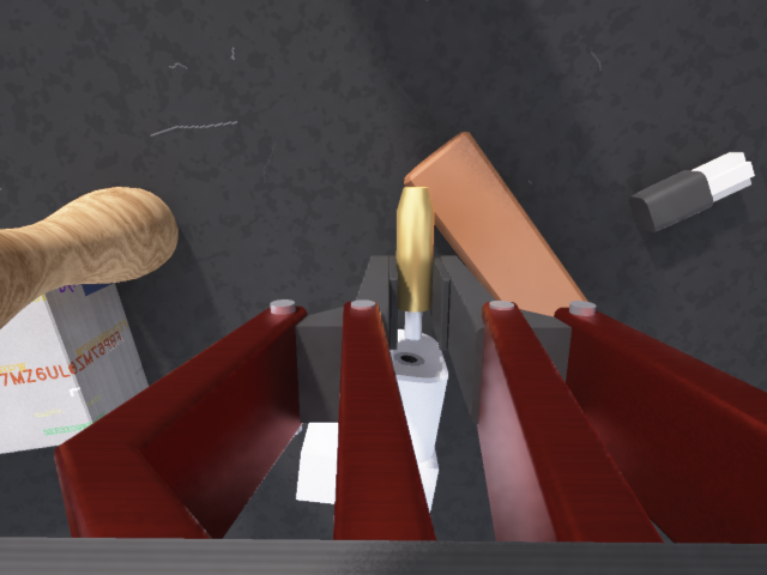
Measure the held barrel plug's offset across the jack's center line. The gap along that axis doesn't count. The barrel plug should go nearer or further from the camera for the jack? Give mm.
Further, 2 mm.
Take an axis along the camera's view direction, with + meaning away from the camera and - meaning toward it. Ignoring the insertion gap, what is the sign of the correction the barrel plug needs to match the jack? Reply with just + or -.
+
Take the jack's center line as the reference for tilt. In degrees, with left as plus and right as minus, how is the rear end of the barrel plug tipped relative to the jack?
+8°
